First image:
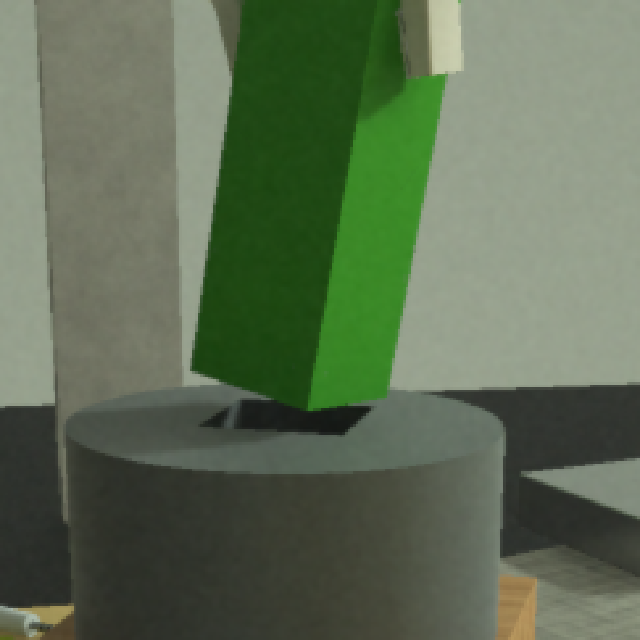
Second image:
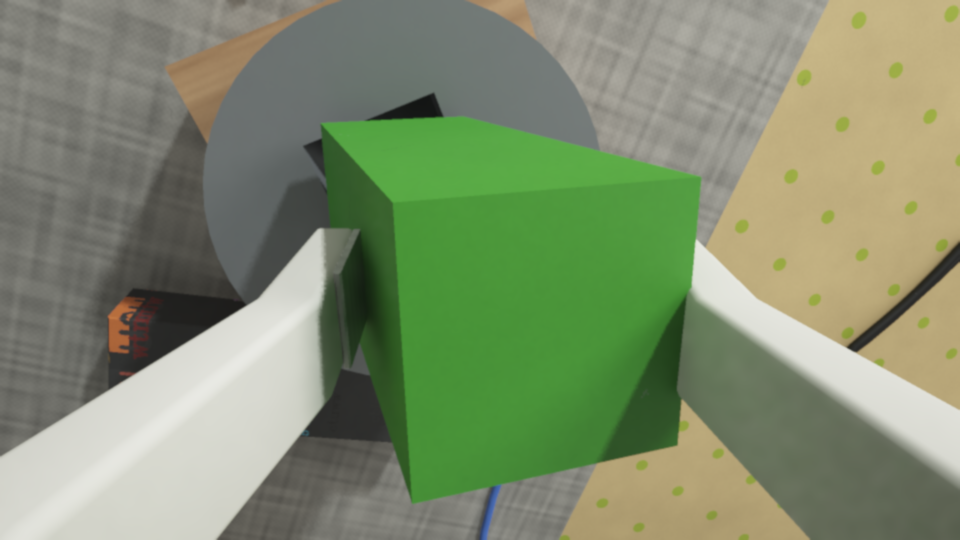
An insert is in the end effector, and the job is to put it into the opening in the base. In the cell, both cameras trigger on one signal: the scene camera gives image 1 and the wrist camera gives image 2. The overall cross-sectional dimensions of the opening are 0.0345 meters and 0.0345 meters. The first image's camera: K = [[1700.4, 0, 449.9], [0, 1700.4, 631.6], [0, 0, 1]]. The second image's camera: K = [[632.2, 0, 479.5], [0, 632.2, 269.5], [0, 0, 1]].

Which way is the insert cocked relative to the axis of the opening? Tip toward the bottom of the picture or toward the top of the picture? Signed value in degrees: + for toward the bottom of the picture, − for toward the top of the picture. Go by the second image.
4

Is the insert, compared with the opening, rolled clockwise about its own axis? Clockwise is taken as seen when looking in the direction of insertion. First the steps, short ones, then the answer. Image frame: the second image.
Across its tip, its midline runs from [327, 196] to [465, 185]
Matched to the opening, that would run from [334, 220] to [460, 162]
So it's rolled about 20° clockwise
Answer: Yes

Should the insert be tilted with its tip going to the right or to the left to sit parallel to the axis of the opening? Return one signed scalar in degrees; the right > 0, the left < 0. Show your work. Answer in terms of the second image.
Tip at [398, 190]
50 mm back along its center line: [452, 242]
If it were straight, that would be at [407, 265]
The difference has a component of 45.8 px to the right
At about 5.87 px/mm, that's 45.8 / 5.87 = 7.8 mm
Its tail end leans asin(7.8 / 50) = 9° that way, so its tip points to the left
Answer: 9
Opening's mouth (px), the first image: [289, 416]
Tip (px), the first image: [290, 384]
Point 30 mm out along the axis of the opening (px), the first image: [288, 289]
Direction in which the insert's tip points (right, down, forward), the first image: [-0.19, 0.92, 0.34]
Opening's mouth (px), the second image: [396, 183]
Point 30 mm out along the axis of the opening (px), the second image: [400, 217]
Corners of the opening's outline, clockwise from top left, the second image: [302, 145], [434, 92], [483, 217], [362, 266]
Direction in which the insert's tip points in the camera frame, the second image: [-0.30, -0.29, 0.91]
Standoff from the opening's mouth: 7.6 mm
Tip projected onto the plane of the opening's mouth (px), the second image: [397, 183]
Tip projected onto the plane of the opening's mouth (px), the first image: [290, 416]
